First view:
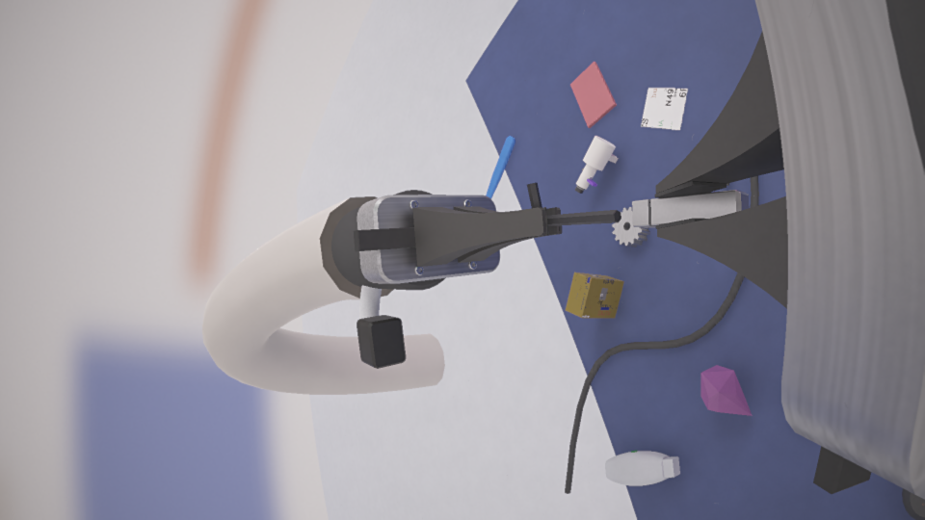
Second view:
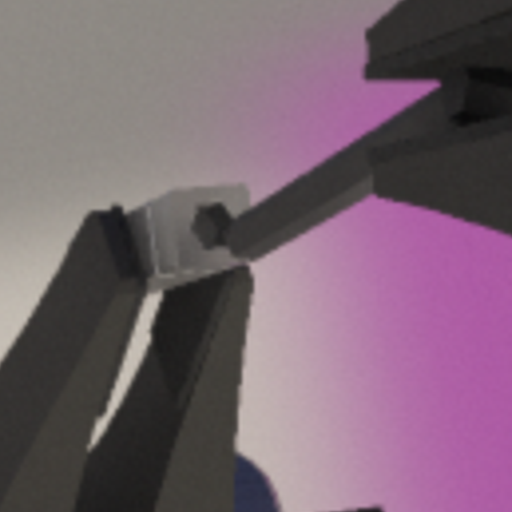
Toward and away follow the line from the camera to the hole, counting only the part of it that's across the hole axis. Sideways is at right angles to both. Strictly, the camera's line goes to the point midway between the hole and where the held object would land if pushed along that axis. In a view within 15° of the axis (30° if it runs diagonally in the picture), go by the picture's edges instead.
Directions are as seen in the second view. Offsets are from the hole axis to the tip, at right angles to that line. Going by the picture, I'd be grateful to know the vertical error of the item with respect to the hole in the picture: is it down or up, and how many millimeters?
Down, 2.3 mm

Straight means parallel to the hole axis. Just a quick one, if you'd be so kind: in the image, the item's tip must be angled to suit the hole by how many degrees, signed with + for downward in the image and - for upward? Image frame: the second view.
-5°

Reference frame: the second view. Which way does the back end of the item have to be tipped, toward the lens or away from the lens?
Toward the lens

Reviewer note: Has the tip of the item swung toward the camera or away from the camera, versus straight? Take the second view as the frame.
The tip has swung 3° toward the camera.

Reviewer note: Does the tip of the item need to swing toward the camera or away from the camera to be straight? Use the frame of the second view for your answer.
The tip needs to swing 3° away from the camera.

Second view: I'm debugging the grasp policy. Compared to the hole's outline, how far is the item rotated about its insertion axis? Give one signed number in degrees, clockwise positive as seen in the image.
15°

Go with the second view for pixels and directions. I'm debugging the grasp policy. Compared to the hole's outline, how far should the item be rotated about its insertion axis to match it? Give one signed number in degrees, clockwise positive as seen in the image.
-15°

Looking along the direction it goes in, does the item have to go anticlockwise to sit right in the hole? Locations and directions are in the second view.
Yes
